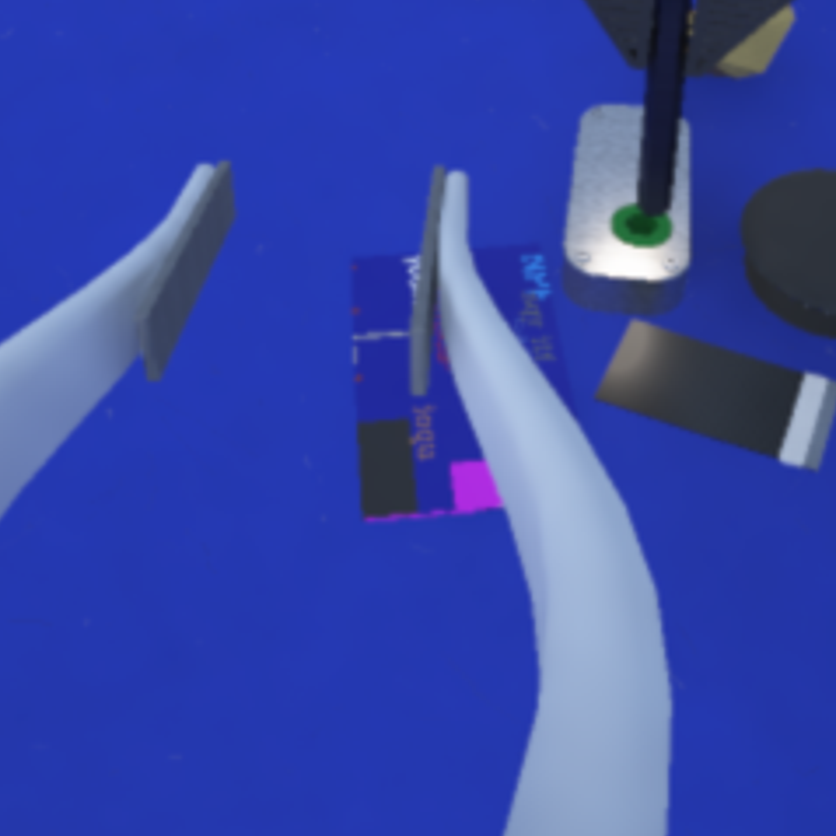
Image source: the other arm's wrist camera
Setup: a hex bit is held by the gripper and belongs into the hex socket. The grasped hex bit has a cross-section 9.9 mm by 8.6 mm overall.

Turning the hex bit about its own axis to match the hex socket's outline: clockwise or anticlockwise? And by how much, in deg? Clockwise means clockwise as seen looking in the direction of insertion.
Hard to tell from this view: probably between 22° clockwise and 12° anticlockwise. A closer look or another angle would help.

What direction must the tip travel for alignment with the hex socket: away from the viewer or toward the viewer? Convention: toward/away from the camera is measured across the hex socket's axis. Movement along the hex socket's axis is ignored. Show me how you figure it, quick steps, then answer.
Tip at (653, 208), hex socket at (641, 224)
Gap along the axis ≈ 3.9 mm
Pushed straight in, it lands at (651, 218)
Its miss has a component of 6.8 px away from the viewer
Scale that way ≈ 2.46 px/mm
Offset = 6.8 / 2.46 = 2.8 mm
So: Toward

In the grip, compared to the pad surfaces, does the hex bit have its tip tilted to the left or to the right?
Right

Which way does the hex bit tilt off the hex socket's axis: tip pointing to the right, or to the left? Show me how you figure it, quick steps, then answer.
Tip at (653, 208)
50 mm back along its center line: (668, 48)
If it were straight, that would be at (673, 56)
The difference has a component of 6.3 px to the left
At about 4.07 px/mm, that's 6.3 / 4.07 = 1.5 mm
Its top leans asin(1.5 / 50) = 2° that way, so its tip points to the right
So: Right

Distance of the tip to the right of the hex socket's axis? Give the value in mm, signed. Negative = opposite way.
2.6

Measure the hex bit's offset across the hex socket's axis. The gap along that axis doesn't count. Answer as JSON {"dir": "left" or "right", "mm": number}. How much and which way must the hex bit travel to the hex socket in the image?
{"dir": "left", "mm": 2.6}
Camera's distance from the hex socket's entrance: 28.9 cm
